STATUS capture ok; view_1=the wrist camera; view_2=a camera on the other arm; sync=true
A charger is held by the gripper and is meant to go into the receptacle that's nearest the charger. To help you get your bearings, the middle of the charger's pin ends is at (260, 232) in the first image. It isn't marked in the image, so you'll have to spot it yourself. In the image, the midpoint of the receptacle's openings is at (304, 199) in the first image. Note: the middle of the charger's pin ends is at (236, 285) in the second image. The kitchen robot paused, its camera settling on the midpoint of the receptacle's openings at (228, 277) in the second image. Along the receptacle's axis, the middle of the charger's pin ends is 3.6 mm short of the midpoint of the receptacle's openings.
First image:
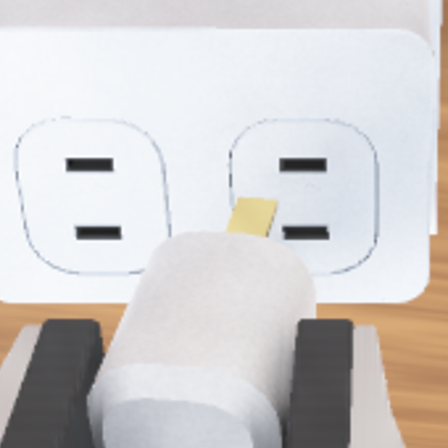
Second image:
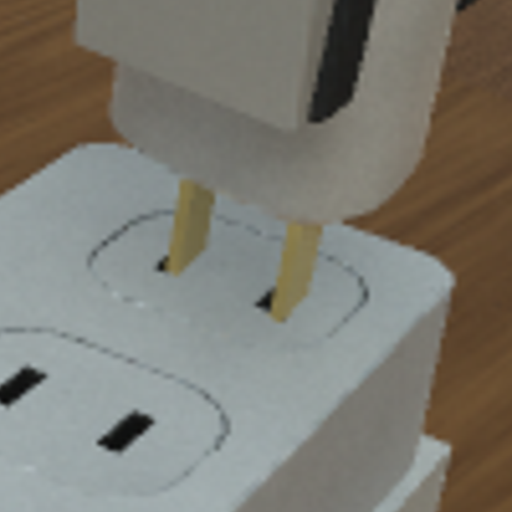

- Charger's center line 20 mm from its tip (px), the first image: (233, 314)
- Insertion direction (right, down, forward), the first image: [-0.02, -0.48, 0.88]
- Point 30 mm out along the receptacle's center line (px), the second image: (266, 30)
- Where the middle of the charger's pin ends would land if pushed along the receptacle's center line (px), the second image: (231, 314)
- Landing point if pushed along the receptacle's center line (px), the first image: (262, 220)
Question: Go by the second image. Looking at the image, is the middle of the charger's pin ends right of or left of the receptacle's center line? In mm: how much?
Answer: 0.9 mm right
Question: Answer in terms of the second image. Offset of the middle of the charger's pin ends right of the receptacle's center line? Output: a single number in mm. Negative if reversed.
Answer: +0.9
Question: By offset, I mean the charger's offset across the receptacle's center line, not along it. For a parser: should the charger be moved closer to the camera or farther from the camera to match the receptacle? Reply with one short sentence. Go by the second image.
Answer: It should be moved farther from the camera.
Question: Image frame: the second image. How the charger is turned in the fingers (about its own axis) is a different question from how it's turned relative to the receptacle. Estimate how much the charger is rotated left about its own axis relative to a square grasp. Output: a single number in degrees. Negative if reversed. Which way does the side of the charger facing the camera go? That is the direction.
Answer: 0
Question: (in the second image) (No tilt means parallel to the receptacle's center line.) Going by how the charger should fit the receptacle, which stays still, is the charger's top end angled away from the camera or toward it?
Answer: The top end is angled 8 degrees toward the camera.
